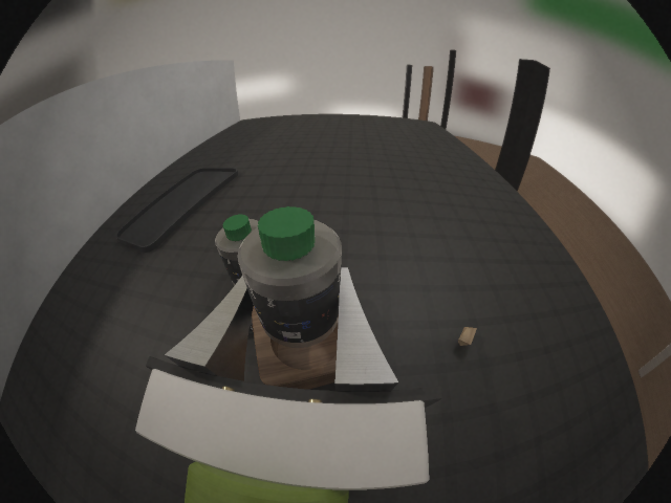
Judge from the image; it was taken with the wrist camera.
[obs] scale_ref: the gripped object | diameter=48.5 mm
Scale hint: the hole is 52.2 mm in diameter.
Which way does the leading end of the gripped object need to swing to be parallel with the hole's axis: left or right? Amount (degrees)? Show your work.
Leading end at (299, 314)
50 mm back along its center line: (289, 253)
If it were straight, that would be at (286, 257)
The difference has a component of 3.7 px right
At about 2.13 px/mm, that's 3.7 / 2.13 = 1.7 mm
Its top leans asin(1.7 / 50) = 2° that way, so its leading end points left
So: right, 2°
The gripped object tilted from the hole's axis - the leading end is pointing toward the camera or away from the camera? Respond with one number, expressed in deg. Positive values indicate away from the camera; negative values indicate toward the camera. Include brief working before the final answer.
If it were straight, the gripped object would be seen about 33° from end-on
It's seen about 35° from end-on
Its top leans 35 - 33 = 2° away from the camera, so its leading end points toward the camera
So: -2
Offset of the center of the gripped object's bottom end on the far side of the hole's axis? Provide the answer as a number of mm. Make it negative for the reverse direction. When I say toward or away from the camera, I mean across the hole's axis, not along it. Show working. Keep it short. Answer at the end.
Leading end at (299, 314), hole at (305, 336)
Gap along the axis ≈ 29.2 mm
Pushed straight in, it lands at (304, 336)
Its miss has a component of 0.3 px away from the camera
Scale that way ≈ 1.21 px/mm
Offset = 0.3 / 1.21 = 0.2 mm
So: +0.2
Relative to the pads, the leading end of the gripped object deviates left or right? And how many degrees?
left, 2°
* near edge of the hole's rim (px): (314, 368)
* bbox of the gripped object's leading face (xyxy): [264, 288, 335, 346]
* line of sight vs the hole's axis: 28°
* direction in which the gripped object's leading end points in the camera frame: [-0.03, 0.77, 0.64]
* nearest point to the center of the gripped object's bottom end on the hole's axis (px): (300, 315)
